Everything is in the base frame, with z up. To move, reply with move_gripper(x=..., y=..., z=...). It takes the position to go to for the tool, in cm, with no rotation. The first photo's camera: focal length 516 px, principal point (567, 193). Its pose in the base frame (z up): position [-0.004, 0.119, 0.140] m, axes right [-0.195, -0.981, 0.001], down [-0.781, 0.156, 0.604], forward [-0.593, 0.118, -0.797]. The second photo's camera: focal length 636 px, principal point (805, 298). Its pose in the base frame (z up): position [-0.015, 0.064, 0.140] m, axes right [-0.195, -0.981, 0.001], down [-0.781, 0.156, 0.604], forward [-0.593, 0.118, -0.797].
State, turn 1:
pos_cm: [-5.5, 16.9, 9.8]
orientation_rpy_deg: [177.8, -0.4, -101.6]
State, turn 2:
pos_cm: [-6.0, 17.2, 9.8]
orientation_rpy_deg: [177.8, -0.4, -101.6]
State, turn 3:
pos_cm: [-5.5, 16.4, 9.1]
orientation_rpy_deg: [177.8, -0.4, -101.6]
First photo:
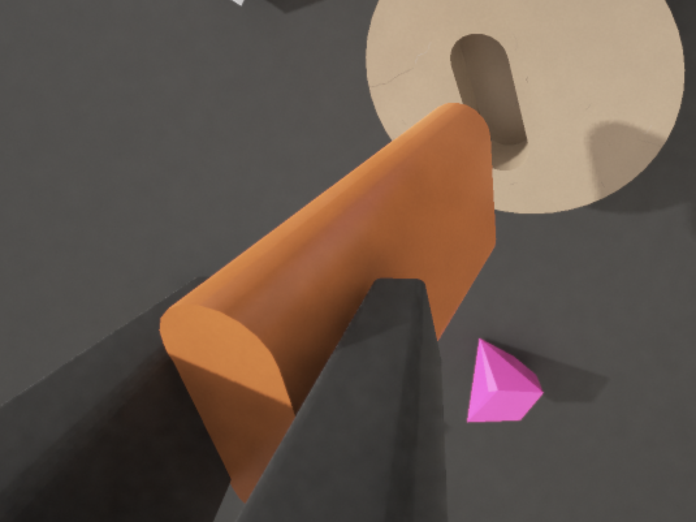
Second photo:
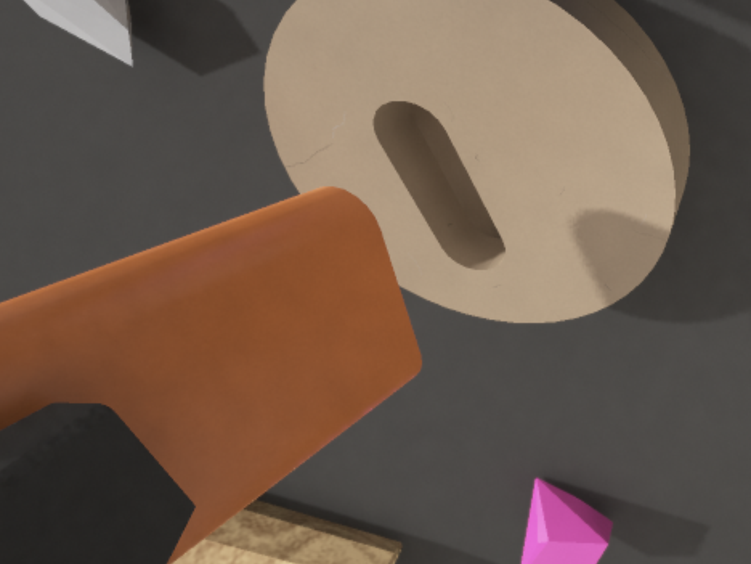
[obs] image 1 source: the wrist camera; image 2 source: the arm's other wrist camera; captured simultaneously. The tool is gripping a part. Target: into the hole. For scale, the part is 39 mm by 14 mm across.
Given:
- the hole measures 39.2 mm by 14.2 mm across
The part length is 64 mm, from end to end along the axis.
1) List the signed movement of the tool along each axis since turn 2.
[0.5, -0.8, -0.7]
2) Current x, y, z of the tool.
[-5.5, 16.4, 9.1]
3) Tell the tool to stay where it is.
move_gripper(x=-5.5, y=16.4, z=9.1)
